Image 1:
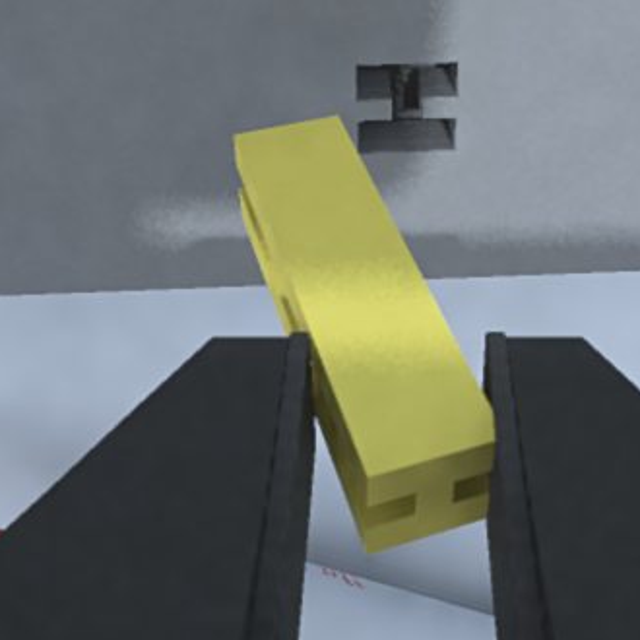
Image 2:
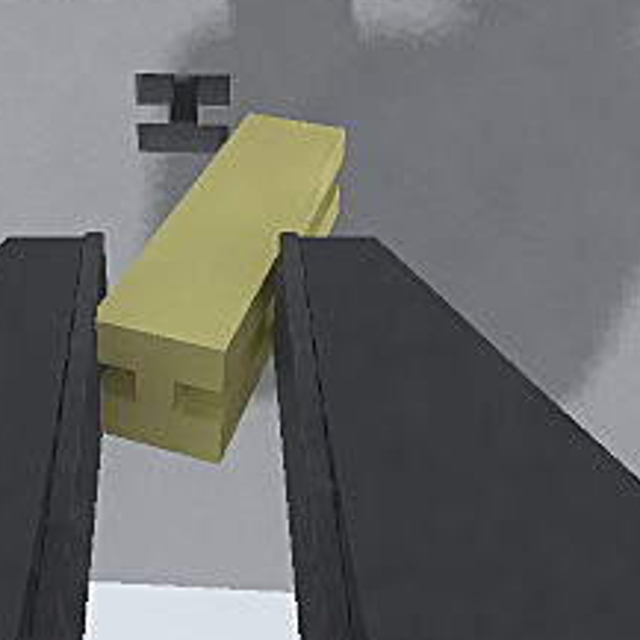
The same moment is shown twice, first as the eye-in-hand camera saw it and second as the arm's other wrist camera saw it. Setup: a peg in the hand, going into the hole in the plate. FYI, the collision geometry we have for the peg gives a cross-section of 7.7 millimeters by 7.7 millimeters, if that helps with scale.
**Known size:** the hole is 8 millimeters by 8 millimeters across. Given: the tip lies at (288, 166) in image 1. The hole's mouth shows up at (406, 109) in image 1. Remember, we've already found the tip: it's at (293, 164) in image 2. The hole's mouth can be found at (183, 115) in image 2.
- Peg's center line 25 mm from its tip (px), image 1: (403, 427)
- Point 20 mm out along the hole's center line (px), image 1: (427, 258)
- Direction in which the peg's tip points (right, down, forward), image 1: [-0.34, -0.65, 0.68]
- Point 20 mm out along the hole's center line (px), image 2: (163, 262)
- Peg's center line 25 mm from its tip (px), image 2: (185, 341)
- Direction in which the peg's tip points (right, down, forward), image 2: [0.34, -0.40, 0.85]
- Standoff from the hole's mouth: 7.6 mm
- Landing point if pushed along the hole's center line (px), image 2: (291, 115)
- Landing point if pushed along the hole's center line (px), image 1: (291, 116)
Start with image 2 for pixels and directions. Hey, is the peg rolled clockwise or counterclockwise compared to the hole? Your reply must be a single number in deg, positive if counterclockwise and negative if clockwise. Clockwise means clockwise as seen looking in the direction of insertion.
0
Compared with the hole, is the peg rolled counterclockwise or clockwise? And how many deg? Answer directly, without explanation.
0°
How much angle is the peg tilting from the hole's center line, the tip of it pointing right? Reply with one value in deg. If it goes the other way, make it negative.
+16
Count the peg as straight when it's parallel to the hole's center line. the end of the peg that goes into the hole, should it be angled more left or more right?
left
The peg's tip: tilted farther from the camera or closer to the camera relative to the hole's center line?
Farther
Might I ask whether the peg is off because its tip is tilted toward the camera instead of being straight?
No
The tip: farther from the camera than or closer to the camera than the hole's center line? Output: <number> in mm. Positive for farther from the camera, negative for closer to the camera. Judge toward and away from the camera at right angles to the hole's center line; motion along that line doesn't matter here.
-0.5
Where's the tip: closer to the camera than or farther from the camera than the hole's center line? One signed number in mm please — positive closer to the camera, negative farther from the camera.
+0.5
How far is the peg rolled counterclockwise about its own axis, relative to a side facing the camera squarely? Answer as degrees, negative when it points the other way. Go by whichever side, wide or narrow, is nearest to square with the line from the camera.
+24
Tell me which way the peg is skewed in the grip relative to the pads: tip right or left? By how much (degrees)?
Right, 20°
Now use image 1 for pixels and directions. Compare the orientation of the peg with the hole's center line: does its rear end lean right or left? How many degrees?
Right, 16°
